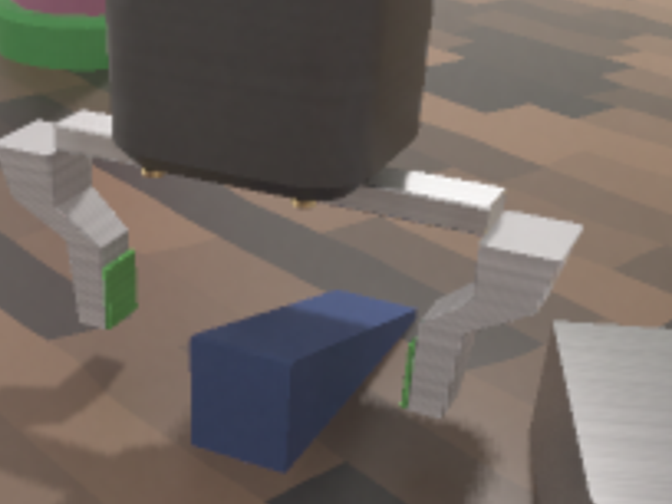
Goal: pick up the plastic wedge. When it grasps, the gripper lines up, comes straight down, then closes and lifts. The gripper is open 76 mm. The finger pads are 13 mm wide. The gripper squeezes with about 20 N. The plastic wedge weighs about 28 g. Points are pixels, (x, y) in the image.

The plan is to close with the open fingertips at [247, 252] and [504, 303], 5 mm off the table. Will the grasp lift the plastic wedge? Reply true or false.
false
